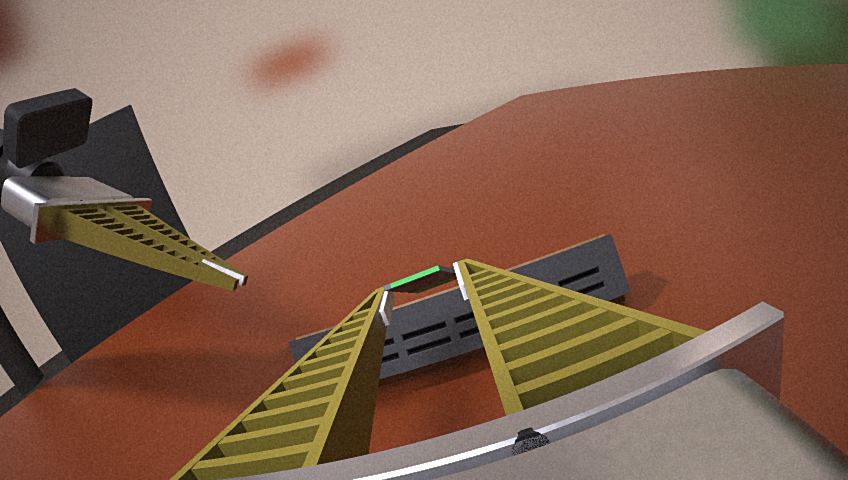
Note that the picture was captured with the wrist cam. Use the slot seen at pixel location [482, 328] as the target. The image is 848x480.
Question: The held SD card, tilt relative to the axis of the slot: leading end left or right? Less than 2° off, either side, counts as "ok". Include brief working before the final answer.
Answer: Leading end at (441, 282)
30 mm back along its center line: (412, 278)
If it were straight, that would be at (436, 281)
The difference has a component of 23.8 px left
At about 2.66 px/mm, that's 23.8 / 2.66 = 8.9 mm
Its back end leans asin(8.9 / 30) = 17° that way, so its leading end points right
=> Right
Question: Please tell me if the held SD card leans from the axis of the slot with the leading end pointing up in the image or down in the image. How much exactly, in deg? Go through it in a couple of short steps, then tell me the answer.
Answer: Leading end at (441, 282)
30 mm back along its center line: (412, 278)
If it were straight, that would be at (436, 281)
The difference has a component of 2.5 px up in the image
At about 2.66 px/mm, that's 2.5 / 2.66 = 0.9 mm
Its back end leans asin(0.9 / 30) = 2° that way, so its leading end points down in the image
=> Down, 2°
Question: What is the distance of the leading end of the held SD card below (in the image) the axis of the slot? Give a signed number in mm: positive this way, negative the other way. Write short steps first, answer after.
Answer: Leading end at (441, 282), slot at (482, 328)
Gap along the axis ≈ 46.9 mm
Pushed straight in, it lands at (446, 283)
Its miss has a component of 45.2 px up in the image
Scale that way ≈ 1.81 px/mm
Offset = 45.2 / 1.81 = 25.0 mm
=> -25.0
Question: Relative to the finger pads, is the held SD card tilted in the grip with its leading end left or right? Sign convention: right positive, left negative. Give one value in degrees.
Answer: 16
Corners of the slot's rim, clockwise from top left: (459, 333), (502, 318), (504, 324), (461, 338)
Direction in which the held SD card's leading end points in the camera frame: [0.39, 0.14, 0.91]
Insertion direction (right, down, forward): [0.09, 0.12, 0.99]
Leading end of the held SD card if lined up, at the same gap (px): (485, 338)
